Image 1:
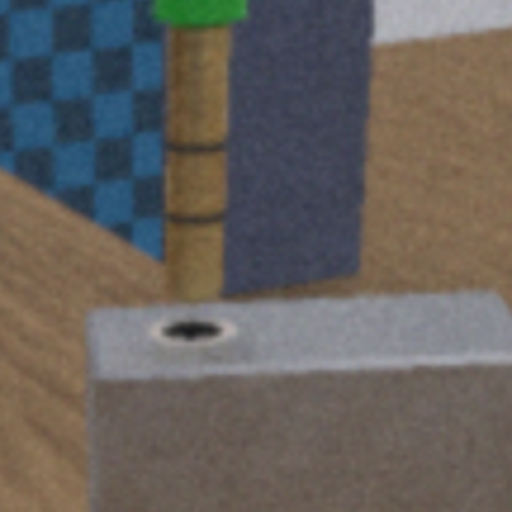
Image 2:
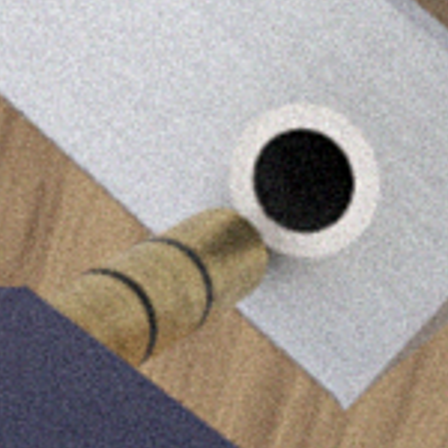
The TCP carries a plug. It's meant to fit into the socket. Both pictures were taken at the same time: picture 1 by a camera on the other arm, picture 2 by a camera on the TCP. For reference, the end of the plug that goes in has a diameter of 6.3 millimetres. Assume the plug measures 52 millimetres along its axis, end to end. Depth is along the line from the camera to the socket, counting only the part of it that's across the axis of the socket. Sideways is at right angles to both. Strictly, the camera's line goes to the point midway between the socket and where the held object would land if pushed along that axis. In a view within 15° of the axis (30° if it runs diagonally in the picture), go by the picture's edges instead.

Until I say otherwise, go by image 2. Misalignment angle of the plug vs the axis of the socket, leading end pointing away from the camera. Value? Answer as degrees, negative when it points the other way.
-1

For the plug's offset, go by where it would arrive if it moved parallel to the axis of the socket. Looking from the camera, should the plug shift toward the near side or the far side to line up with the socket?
Near side

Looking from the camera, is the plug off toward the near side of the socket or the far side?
Far side

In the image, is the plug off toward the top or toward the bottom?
Bottom

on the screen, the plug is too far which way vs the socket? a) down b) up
a

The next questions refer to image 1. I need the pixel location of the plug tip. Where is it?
(193, 298)

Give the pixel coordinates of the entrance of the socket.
(192, 331)

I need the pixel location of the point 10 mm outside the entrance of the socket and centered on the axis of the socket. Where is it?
(193, 240)

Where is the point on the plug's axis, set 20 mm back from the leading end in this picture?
(197, 114)

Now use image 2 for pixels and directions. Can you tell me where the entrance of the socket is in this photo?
(303, 181)

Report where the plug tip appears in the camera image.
(226, 252)

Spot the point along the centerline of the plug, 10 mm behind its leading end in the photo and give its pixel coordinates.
(157, 293)

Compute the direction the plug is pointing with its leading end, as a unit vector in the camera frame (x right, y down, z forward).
[0.57, -0.33, 0.75]

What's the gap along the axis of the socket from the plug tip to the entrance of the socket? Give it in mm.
1.7 mm

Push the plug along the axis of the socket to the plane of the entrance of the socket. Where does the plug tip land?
(236, 246)

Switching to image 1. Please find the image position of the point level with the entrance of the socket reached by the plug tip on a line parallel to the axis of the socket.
(192, 313)
